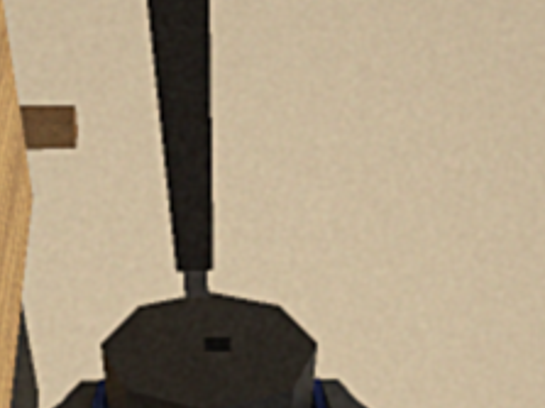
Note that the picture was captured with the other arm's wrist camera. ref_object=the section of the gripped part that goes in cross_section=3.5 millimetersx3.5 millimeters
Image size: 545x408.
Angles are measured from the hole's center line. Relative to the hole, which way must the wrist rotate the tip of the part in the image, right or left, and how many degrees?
Left, 2 degrees

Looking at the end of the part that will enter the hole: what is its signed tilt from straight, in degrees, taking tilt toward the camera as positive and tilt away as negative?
-5°

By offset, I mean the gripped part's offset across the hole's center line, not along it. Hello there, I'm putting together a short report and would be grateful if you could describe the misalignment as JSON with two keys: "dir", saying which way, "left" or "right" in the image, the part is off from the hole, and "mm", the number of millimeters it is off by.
{"dir": "left", "mm": 3.0}

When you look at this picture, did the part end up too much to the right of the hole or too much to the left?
left

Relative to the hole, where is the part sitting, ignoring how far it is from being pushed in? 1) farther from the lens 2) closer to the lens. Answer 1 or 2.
1

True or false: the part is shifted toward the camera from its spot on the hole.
False

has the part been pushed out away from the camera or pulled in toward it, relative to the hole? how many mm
pushed out away from the camera, 4.1 mm
